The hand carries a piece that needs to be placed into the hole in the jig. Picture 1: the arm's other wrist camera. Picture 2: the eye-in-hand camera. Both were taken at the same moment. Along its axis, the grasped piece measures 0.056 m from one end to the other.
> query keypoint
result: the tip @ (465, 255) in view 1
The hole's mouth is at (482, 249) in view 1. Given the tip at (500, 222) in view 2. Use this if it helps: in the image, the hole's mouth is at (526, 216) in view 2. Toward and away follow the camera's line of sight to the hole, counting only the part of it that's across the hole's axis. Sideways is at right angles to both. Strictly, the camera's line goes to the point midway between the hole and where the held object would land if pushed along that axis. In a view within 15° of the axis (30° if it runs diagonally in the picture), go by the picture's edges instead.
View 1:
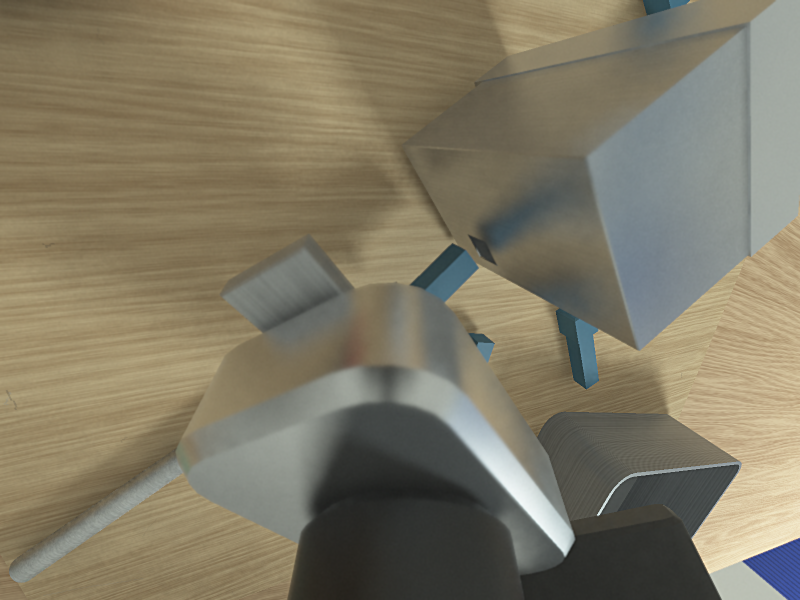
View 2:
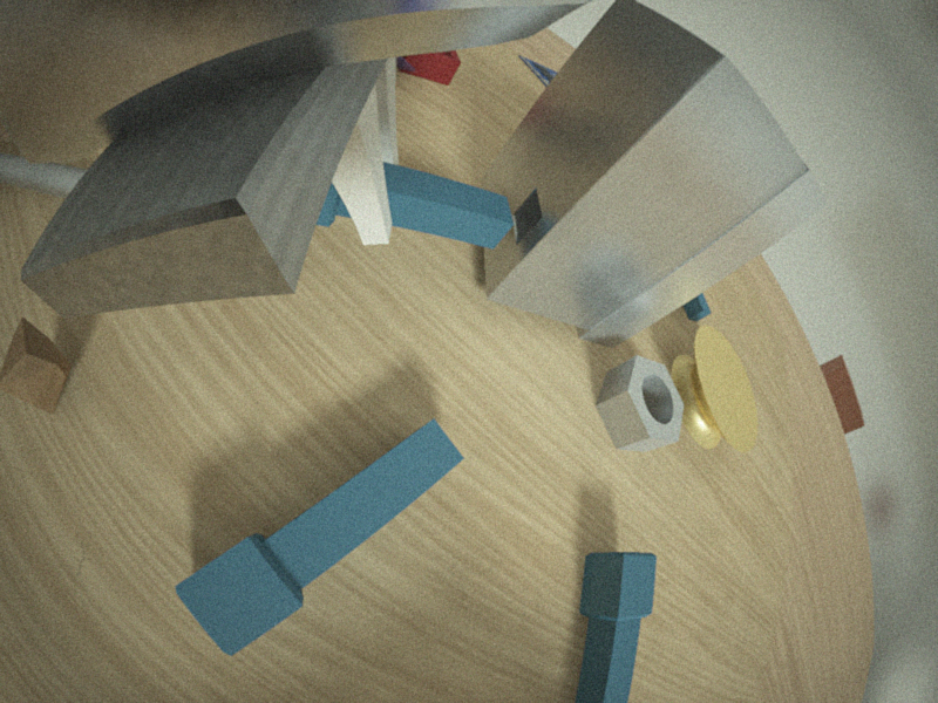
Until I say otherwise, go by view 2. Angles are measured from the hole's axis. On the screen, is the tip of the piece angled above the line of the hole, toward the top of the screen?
Yes
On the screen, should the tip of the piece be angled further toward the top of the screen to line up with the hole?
No
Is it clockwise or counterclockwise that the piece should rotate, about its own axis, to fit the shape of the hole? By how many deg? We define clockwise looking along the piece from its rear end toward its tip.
0 degrees
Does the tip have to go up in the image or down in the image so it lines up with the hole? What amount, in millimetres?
up, 4.0 mm
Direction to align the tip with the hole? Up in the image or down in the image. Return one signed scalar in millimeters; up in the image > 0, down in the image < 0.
4.0
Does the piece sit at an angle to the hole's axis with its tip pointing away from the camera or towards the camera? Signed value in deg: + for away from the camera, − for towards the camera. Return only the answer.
5
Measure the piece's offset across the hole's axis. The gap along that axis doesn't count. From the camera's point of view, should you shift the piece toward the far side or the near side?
The near side
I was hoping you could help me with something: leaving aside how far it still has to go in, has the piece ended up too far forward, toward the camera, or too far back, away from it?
back
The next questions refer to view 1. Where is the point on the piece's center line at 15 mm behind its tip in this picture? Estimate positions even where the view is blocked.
(435, 284)
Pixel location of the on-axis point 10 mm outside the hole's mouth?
(460, 267)
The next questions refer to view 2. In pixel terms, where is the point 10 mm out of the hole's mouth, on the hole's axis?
(490, 201)
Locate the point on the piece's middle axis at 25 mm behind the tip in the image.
(402, 197)
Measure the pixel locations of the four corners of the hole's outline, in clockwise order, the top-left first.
(535, 188), (541, 216), (517, 243), (513, 215)
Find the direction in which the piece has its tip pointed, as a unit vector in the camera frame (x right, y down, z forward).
[0.89, 0.09, 0.45]
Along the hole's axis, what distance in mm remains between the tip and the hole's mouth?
4.7 mm
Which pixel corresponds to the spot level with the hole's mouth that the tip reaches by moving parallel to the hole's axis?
(516, 229)
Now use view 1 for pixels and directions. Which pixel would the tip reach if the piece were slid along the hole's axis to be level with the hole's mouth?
(475, 247)
